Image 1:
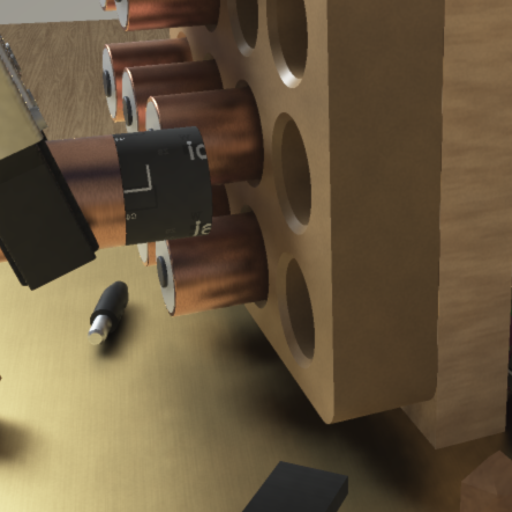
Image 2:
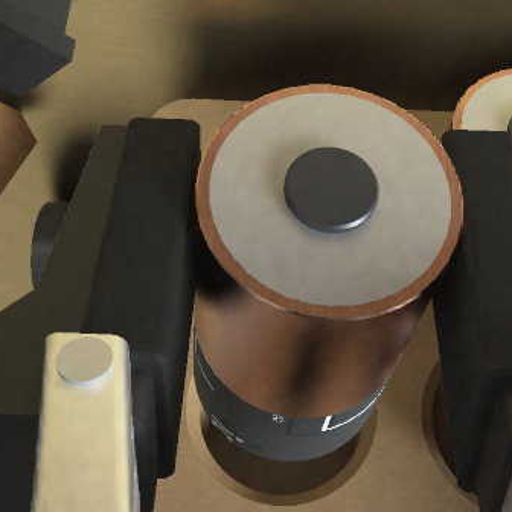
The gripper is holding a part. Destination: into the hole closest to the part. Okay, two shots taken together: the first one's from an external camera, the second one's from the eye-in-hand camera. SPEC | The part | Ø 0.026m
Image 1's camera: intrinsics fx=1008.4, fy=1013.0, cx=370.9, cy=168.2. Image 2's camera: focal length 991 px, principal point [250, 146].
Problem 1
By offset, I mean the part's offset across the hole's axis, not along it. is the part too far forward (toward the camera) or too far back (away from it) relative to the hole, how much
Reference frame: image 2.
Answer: too far forward, 1.4 mm

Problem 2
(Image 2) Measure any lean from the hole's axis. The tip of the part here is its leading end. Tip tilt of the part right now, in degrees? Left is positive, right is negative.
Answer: +3°
